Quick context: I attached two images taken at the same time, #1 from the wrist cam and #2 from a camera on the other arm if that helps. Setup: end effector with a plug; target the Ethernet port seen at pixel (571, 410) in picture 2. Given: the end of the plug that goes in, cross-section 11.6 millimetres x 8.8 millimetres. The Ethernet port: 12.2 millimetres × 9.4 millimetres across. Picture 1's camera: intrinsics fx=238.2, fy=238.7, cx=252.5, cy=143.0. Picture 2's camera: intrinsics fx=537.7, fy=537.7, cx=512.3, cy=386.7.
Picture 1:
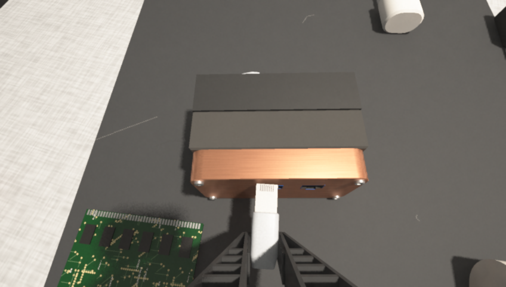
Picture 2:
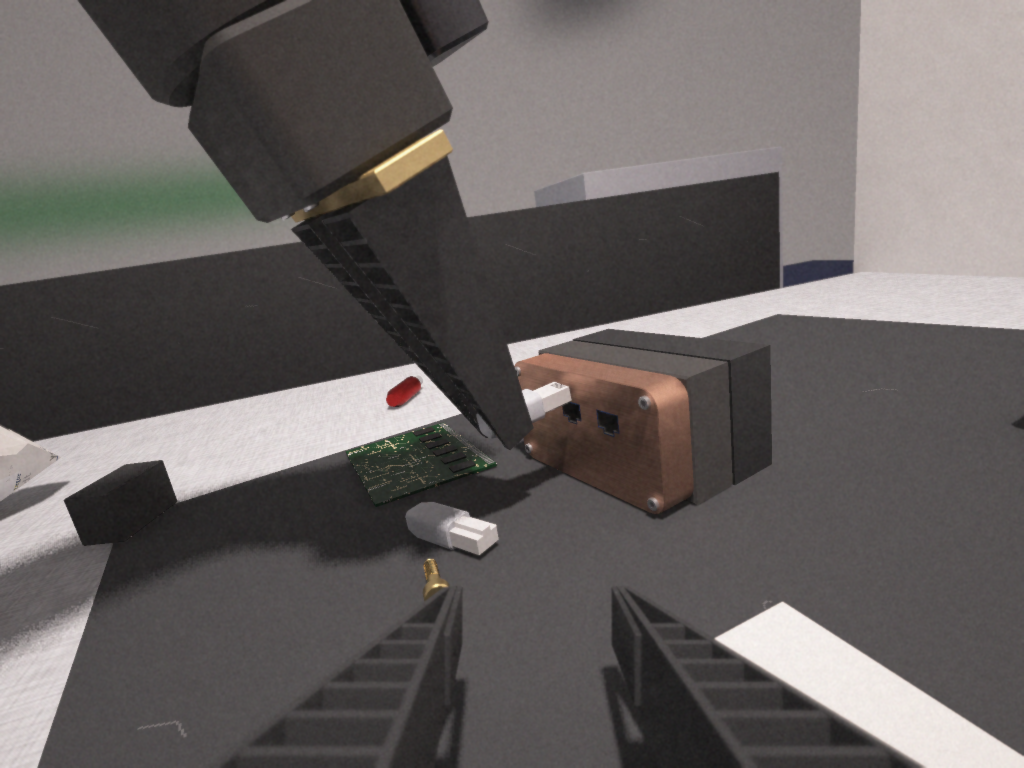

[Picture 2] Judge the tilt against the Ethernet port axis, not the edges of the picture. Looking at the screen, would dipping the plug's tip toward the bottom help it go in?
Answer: Yes
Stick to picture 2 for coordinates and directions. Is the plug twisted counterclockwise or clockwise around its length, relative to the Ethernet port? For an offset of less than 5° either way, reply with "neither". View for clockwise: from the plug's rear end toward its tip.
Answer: neither
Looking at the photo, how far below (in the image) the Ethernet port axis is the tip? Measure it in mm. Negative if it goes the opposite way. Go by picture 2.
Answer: -9.6
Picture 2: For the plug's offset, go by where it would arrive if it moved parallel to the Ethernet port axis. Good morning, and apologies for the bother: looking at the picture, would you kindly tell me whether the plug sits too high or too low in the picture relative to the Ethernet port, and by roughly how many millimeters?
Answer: Too high, by 9.6 mm
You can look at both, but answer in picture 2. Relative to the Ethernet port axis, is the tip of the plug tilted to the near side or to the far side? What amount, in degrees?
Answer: 6° to the near side
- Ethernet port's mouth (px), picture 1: x=271, y=187
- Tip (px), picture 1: x=266, y=184
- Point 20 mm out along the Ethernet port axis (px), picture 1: x=272, y=222
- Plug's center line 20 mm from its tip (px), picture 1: x=265, y=222
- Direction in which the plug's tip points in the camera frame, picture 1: [0.06, -0.95, 0.30]
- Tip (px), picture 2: x=563, y=390
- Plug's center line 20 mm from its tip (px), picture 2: x=526, y=407
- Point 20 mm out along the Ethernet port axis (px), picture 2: x=535, y=423
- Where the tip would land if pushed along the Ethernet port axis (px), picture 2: x=564, y=390
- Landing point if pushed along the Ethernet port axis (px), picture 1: x=266, y=183
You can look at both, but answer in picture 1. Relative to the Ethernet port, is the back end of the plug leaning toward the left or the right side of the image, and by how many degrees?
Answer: Toward the left side, 4 degrees
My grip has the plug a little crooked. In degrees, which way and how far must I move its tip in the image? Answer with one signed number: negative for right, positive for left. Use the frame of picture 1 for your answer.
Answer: 4°
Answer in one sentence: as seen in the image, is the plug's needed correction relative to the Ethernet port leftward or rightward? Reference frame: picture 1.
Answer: Its needed correction is rightward.
